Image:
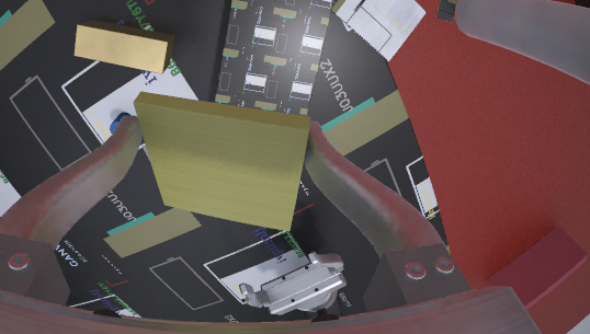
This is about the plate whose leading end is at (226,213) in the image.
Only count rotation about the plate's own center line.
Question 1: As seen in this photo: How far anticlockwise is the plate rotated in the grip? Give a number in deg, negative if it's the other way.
-15
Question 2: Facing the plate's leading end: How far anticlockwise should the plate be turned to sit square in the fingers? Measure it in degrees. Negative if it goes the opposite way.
-15
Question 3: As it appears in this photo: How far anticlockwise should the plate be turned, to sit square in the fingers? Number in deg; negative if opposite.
15
